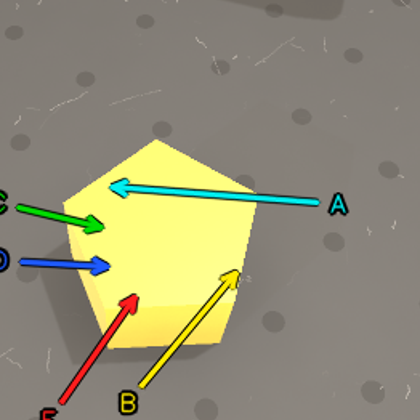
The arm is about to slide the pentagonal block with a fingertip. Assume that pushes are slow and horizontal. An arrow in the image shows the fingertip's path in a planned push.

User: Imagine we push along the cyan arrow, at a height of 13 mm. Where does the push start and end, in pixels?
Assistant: From [317, 202] to [112, 187]

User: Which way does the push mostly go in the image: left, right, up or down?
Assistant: left

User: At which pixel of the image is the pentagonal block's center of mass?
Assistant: [160, 252]

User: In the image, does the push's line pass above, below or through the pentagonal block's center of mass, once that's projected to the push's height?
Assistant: Above it

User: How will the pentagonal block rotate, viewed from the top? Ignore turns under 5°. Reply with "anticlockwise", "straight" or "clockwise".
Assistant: anticlockwise
